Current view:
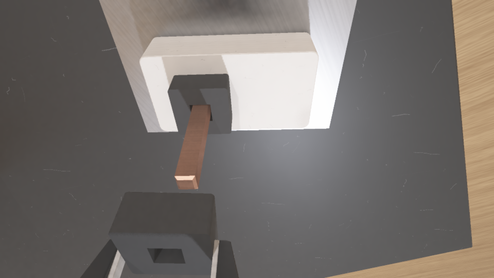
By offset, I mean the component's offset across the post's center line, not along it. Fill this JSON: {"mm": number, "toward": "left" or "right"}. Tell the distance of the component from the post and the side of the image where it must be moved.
{"mm": 1, "toward": "right"}
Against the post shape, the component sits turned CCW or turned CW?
CW
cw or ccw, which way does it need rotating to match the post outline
ccw
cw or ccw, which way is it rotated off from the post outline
cw
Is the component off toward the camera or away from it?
away
